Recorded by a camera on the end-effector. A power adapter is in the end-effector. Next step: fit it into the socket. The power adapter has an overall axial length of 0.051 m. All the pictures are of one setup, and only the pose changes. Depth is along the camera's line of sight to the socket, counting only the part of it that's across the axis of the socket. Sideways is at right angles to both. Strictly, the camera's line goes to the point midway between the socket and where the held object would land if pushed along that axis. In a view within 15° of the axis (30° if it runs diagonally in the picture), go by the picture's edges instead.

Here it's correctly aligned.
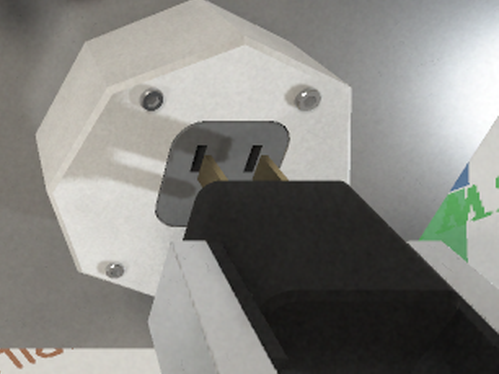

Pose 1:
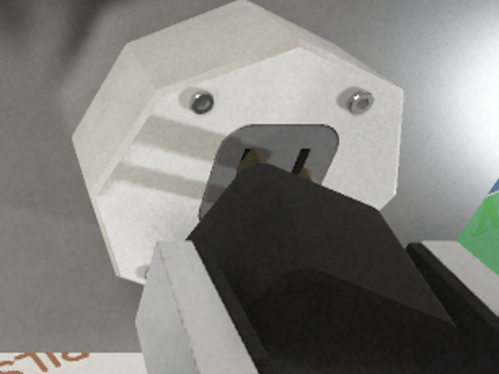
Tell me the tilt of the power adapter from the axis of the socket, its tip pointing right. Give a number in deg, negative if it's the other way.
8
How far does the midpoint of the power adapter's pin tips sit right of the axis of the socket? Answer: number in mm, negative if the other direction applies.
-1.9

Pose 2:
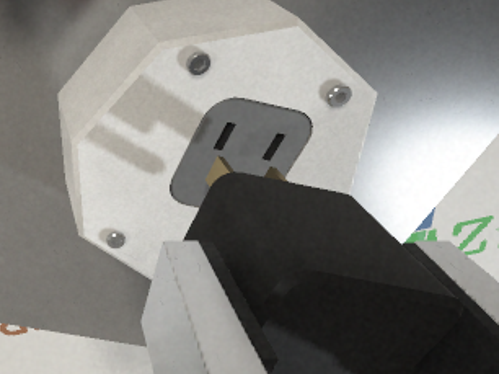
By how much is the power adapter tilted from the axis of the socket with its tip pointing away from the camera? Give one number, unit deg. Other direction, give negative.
2
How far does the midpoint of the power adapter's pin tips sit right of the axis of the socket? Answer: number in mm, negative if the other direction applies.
-5.6

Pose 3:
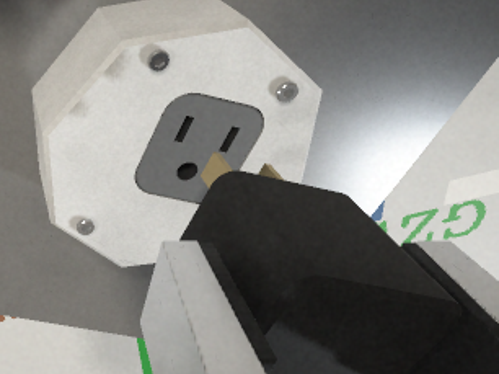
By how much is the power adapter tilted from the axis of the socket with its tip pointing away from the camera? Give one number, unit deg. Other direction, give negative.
0
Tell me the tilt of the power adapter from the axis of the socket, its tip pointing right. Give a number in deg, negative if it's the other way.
0

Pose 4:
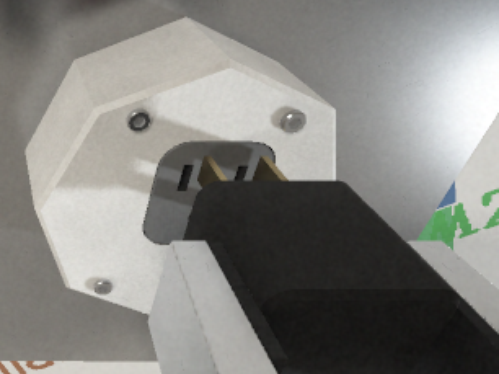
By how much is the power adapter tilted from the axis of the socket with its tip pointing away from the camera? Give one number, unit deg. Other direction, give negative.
0
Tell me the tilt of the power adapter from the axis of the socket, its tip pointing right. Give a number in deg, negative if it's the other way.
0
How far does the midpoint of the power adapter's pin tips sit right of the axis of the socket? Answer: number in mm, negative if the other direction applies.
4.6

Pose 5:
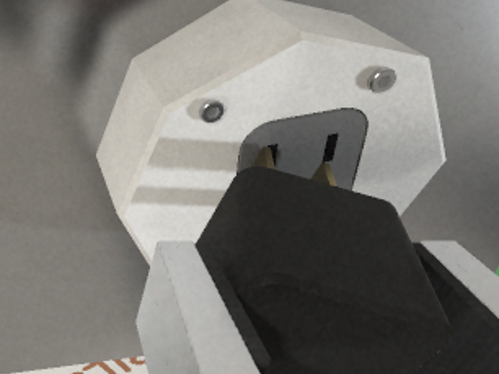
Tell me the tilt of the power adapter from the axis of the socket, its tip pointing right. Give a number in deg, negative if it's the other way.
13
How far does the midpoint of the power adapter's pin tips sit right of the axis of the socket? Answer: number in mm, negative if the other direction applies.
-4.7

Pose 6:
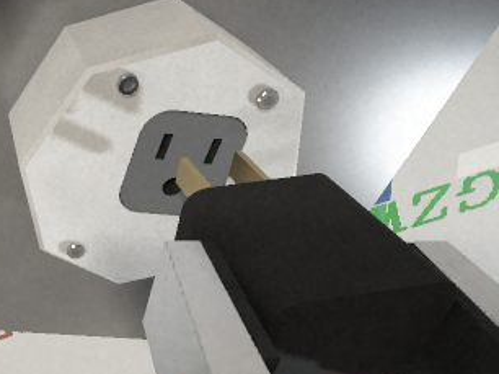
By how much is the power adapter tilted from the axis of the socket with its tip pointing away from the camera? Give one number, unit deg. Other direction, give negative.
-4
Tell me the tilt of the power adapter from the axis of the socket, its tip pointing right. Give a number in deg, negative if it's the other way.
-4
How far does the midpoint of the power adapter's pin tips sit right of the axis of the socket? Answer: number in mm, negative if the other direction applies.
1.9

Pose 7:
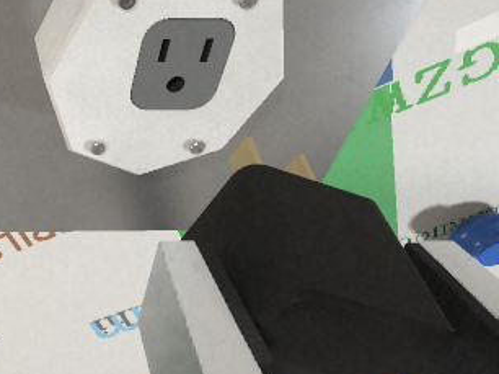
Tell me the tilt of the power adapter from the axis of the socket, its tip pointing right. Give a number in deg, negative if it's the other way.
6
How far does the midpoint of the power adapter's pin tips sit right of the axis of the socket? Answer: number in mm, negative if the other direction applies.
1.0
